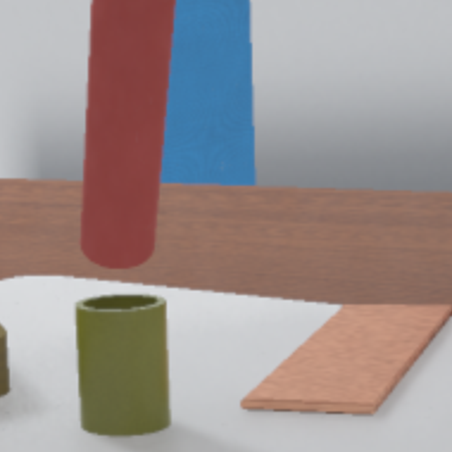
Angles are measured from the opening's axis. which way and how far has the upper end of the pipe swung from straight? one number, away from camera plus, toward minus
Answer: -33°
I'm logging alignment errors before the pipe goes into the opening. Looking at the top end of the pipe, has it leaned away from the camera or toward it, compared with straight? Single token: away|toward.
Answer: toward
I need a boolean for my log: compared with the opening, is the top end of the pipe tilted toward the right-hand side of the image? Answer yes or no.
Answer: yes
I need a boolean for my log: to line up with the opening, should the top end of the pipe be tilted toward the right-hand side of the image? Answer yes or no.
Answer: no
